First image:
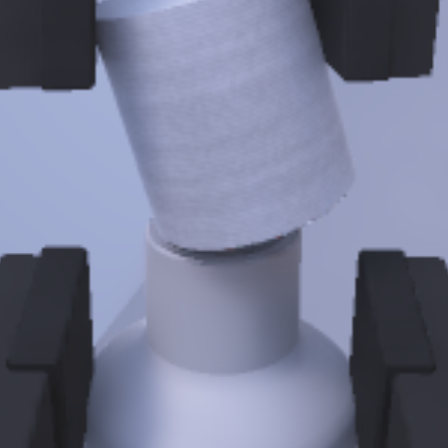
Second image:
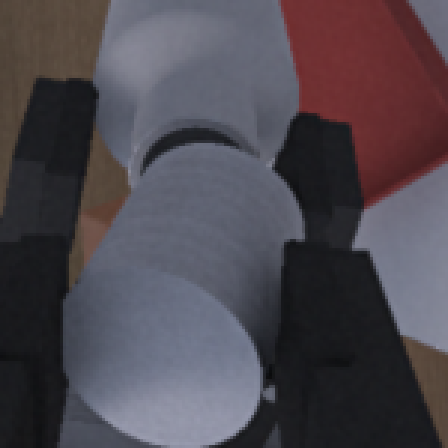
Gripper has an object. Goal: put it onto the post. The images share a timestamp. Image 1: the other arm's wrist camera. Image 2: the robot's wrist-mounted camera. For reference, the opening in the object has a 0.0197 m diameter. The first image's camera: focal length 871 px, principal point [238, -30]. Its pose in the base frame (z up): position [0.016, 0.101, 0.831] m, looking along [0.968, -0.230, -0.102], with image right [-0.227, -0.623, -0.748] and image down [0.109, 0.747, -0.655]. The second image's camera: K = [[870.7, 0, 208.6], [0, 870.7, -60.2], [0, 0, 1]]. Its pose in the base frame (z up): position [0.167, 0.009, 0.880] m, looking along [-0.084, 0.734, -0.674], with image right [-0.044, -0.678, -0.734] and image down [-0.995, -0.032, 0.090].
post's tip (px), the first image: [223, 226]
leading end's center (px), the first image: [256, 195]
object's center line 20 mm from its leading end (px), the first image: [208, 35]
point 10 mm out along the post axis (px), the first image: [224, 147]
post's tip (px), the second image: [195, 174]
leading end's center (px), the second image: [218, 220]
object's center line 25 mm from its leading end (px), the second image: [159, 350]
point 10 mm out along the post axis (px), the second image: [195, 219]
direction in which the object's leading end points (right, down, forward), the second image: [0.27, -0.29, 0.92]
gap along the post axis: 5 mm
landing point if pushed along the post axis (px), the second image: [217, 196]
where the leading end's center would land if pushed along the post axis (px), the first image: [255, 238]
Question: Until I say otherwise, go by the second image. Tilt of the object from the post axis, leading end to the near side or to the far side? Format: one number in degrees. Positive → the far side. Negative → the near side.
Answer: 2
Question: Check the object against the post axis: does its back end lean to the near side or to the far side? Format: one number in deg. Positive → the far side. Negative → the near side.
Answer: -2
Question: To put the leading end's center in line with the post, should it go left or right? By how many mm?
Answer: left, 3 mm
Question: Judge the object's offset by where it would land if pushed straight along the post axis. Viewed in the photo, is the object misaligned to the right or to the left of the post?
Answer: Right
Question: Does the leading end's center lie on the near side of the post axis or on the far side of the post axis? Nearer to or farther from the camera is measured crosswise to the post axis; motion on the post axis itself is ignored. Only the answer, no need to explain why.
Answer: far side
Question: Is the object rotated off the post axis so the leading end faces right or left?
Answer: right
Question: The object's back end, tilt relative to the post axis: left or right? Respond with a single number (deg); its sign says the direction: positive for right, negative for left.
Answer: -17
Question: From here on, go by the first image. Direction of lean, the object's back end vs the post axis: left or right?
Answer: left
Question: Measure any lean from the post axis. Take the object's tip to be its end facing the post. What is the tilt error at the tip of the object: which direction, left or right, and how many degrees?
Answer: Right, 17°
